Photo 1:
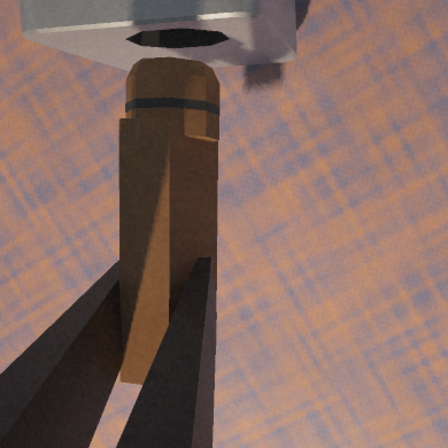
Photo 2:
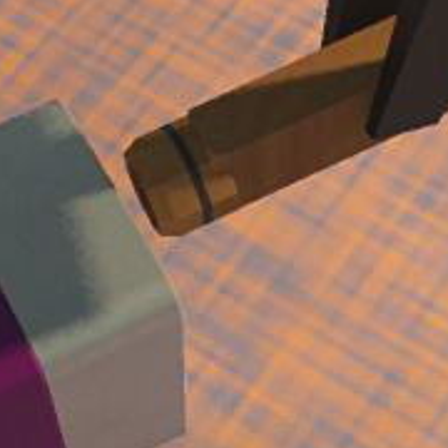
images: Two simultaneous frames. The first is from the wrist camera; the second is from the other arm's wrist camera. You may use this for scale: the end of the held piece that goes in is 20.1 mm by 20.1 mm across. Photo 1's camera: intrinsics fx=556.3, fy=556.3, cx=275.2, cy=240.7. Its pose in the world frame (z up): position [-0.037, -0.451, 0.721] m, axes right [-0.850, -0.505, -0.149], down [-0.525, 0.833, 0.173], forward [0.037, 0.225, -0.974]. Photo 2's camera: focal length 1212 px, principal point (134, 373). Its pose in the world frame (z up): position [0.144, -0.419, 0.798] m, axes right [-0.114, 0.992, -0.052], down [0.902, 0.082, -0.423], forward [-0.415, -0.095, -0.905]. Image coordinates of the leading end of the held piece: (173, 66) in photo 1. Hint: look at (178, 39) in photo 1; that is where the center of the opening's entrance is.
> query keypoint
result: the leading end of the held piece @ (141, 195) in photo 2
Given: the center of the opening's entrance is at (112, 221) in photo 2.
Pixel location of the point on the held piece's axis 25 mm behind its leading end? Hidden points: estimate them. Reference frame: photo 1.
(172, 174)

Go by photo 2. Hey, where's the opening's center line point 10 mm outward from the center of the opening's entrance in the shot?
(155, 201)

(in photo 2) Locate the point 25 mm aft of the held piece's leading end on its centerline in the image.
(252, 144)

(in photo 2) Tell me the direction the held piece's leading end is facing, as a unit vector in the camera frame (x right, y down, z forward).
[-0.91, 0.42, -0.05]

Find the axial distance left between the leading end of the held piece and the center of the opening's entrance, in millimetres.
6.9

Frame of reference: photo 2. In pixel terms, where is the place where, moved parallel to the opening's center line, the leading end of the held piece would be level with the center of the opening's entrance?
(111, 209)

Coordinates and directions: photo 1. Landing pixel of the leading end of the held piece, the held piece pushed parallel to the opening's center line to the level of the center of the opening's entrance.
(171, 35)

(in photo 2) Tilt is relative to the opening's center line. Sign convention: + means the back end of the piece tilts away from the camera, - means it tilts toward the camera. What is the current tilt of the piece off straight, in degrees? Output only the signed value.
-6

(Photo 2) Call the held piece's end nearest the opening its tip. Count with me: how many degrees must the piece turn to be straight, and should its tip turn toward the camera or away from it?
6 degrees, toward the camera.

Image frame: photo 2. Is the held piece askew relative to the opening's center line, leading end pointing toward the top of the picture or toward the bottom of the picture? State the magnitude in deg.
0°

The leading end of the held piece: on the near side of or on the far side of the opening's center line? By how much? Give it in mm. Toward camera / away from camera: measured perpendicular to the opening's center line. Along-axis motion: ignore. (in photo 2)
4.4 mm to the near side

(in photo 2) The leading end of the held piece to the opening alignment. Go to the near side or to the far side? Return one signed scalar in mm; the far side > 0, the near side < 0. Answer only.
4.4
